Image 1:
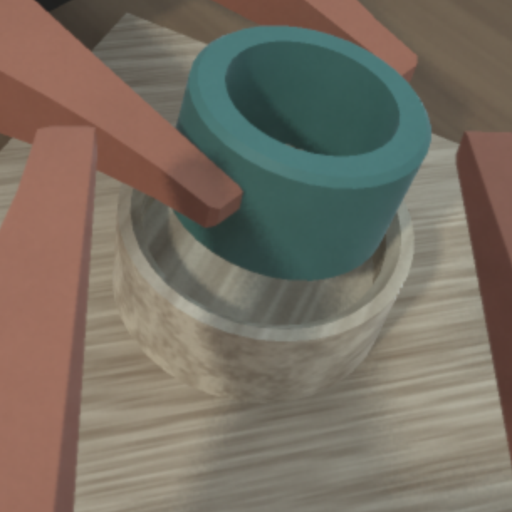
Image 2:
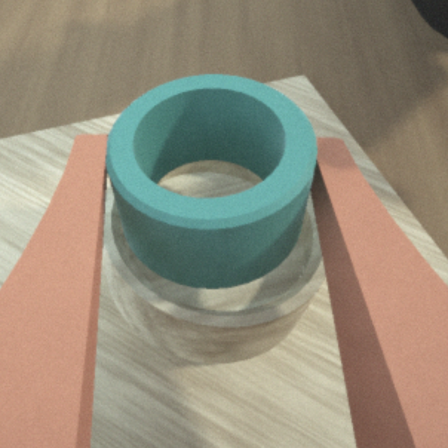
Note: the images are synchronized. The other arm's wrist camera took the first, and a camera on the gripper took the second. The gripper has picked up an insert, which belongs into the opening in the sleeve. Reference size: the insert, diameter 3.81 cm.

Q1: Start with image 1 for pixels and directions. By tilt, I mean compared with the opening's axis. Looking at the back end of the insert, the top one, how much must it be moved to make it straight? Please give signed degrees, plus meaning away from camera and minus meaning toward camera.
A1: -6°
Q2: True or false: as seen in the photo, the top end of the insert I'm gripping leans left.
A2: False
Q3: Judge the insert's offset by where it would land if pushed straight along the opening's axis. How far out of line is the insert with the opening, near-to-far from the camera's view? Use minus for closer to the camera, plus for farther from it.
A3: +1.9 mm
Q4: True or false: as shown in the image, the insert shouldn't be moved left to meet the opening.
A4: False
